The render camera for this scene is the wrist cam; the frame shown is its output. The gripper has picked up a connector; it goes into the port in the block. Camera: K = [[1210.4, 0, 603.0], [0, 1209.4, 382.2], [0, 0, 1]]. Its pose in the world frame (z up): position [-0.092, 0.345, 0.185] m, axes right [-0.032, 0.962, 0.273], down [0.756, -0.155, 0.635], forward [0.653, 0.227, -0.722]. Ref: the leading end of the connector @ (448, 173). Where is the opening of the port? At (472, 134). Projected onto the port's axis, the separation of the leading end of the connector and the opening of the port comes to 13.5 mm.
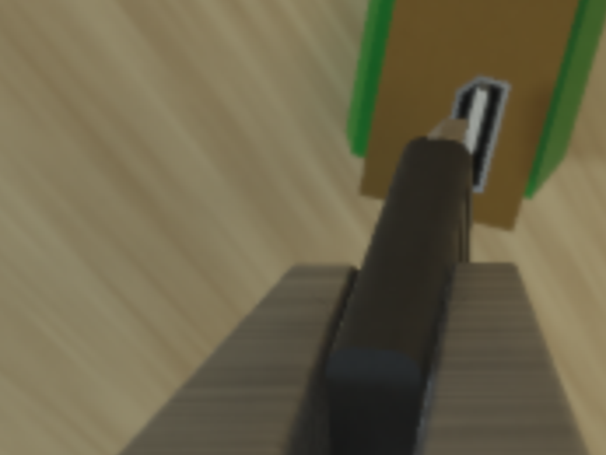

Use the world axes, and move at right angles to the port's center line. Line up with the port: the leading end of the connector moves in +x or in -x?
+x
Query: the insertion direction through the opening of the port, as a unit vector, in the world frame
[0.07, 0.26, -0.96]
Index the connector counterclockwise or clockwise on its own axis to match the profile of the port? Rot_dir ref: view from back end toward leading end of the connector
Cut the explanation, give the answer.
clockwise
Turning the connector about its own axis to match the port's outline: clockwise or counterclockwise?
clockwise
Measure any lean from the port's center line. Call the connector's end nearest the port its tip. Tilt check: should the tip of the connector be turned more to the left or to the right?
left
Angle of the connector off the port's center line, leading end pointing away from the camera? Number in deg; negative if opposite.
0
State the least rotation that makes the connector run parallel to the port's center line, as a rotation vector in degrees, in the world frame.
[-2, 1, 0]
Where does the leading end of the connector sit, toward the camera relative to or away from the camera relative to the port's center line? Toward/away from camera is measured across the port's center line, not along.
toward
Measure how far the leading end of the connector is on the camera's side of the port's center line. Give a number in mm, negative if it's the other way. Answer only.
+1.0
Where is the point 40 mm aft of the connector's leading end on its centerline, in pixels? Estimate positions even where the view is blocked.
(392, 374)
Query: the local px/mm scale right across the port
8.1
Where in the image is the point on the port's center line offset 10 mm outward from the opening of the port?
(466, 170)
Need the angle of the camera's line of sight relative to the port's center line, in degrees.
26°
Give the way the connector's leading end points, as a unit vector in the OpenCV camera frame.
[0.02, -0.59, 0.81]
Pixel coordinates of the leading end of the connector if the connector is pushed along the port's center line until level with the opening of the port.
(457, 123)
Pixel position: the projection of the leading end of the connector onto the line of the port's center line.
(464, 184)
